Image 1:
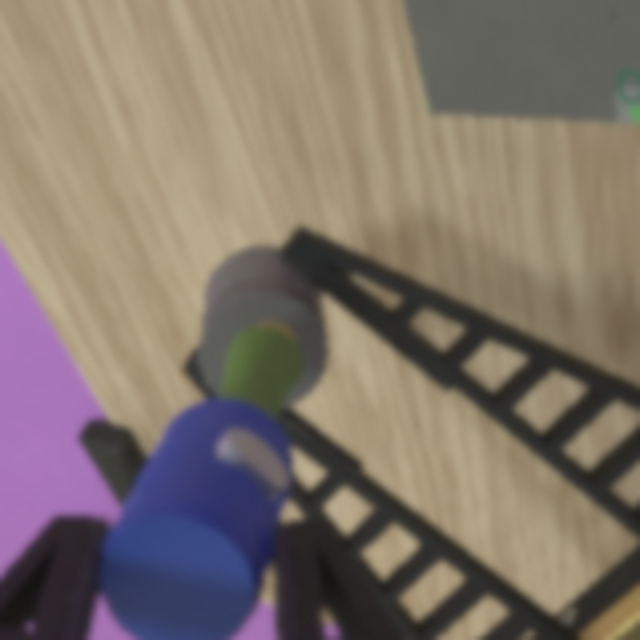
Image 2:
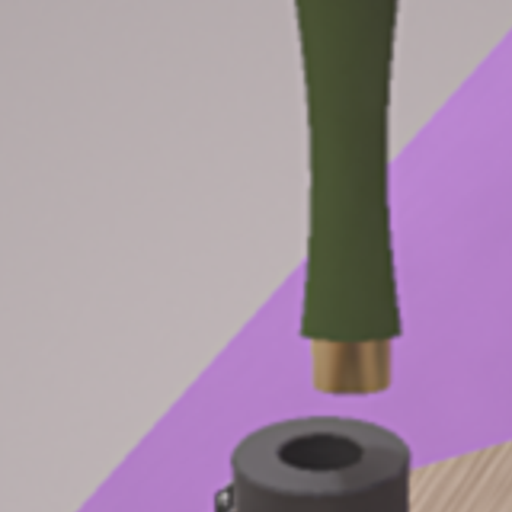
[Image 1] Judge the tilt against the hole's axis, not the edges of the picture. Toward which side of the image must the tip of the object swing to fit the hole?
Left
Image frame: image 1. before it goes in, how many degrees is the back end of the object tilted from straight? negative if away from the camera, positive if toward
+6.3°
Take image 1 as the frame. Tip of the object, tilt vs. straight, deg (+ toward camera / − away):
-6.3°
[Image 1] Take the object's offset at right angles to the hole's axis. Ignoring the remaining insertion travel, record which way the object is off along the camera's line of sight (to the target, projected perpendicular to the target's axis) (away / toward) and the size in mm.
Toward, 4.2 mm
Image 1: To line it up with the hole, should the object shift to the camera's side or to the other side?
the other side
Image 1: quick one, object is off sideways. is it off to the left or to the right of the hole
to the right
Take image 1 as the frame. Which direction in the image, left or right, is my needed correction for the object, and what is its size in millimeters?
Left, 1.1 mm
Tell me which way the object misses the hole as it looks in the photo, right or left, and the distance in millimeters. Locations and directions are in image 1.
Right, 1.1 millimeters
